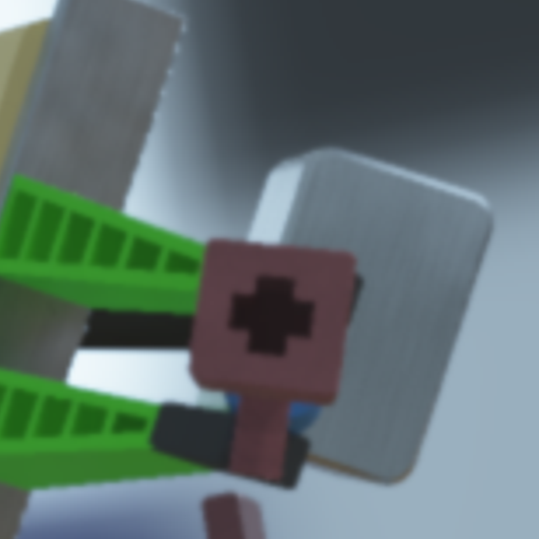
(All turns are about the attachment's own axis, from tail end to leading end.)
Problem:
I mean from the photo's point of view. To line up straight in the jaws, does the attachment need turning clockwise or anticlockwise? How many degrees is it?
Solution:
Clockwise, 10°
